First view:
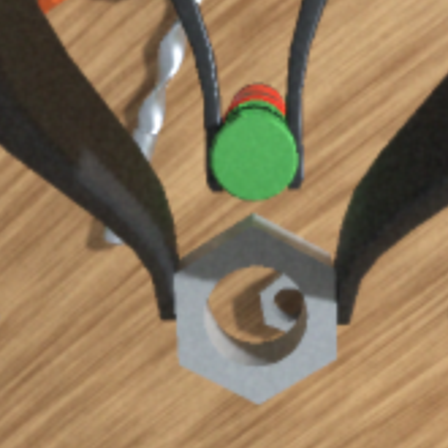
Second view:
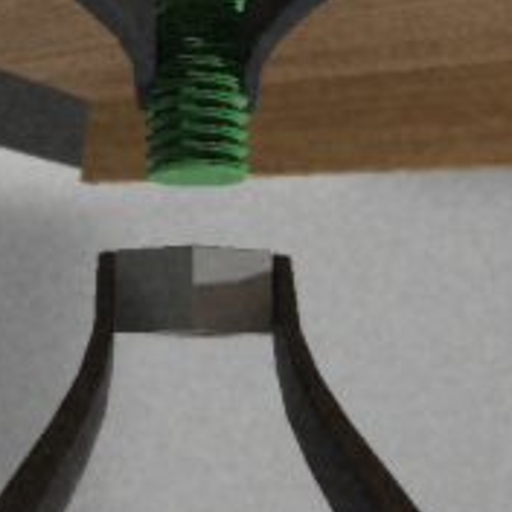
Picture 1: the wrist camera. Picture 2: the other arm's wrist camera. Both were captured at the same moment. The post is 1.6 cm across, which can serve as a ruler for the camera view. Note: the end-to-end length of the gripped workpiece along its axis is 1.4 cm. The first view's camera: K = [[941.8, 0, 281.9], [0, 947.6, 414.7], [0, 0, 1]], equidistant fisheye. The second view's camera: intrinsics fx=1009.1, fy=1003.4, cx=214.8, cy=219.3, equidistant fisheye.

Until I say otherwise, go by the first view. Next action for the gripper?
Move the gripped workpiece 22.8 mm up in the image. Then push it straight on.
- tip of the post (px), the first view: x=253, y=159
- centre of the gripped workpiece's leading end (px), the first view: x=256, y=296
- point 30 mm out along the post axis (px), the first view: x=252, y=183
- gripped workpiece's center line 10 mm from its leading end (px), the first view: x=256, y=311
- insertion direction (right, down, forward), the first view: [-0.02, -0.38, 0.93]
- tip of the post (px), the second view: x=196, y=179
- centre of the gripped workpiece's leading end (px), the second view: x=194, y=255
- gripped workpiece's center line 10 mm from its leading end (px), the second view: x=193, y=313
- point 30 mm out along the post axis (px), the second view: x=194, y=380
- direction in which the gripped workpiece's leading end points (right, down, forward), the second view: [0.01, -0.99, 0.15]
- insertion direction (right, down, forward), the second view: [0.01, -0.99, 0.13]
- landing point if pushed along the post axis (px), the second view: x=194, y=202
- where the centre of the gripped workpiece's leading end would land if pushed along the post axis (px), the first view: x=256, y=283
